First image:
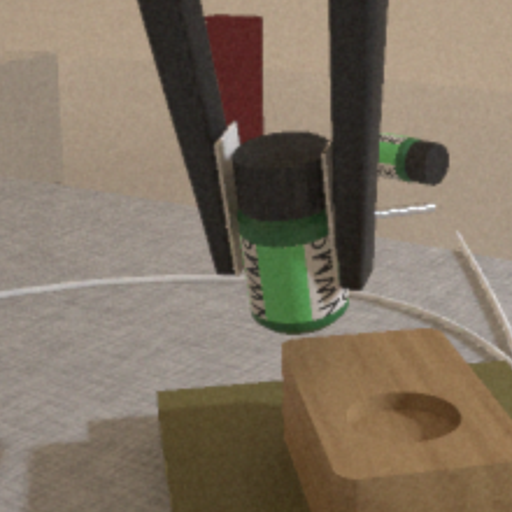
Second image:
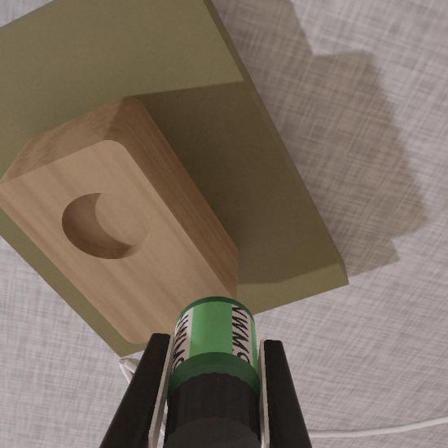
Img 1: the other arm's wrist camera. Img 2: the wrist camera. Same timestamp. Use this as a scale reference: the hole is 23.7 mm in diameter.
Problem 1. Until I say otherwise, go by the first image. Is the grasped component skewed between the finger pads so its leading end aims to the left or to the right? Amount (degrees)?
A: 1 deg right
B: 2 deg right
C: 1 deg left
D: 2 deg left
B

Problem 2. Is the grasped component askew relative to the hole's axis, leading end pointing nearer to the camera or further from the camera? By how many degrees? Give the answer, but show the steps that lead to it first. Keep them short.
If it were straight, the grasped component would be seen about 69° from end-on
It's seen about 60° from end-on
Its tail end leans 69 - 60 = 9° nearer to the camera, so its leading end points further from the camera
=> 9 deg further

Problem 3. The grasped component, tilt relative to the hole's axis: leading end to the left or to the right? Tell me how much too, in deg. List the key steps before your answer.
Leading end at [300, 313]
30 mm back along its center line: [286, 195]
If it were straight, that would be at [298, 187]
The difference has a component of 11.3 px to the left
At about 4.54 px/mm, that's 11.3 / 4.54 = 2.5 mm
Its tail end leans asin(2.5 / 30) = 5° that way, so its leading end points to the right
=> 5 deg right

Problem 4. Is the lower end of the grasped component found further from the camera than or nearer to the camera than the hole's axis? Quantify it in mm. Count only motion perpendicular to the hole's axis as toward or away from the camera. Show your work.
The first image: leading end at [300, 313], hole at [404, 415]
The second image: leading end at [215, 323], hole at [106, 227]
Let g be the gap along the axis, d the offset away from the first image's camera, and s the offset to the right in the first image
s ≈ -22.4 mm
In the first image it looks 23.0 mm out along the axis: 0.9 g + 0.44 d + 0.02 s = 23.0
In the second image it looks 38.3 mm across the axis (right is positive): 0.59 d - 0.81 s = 38.3
Solving: g = 9.4 mm, d = 34.2 mm
=> 34.2 mm further
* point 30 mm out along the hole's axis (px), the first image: [406, 277]
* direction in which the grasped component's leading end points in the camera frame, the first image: [0.06, 0.84, 0.53]
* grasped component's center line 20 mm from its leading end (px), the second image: [214, 377]
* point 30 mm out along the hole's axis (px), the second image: [74, 316]
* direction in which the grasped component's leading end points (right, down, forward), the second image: [-0.06, -0.38, 0.92]
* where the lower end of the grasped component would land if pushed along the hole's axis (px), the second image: [217, 298]
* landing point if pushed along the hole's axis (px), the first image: [301, 351]

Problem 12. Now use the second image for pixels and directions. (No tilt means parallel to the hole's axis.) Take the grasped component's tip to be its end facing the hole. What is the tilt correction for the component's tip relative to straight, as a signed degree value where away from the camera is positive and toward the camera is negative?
-11°
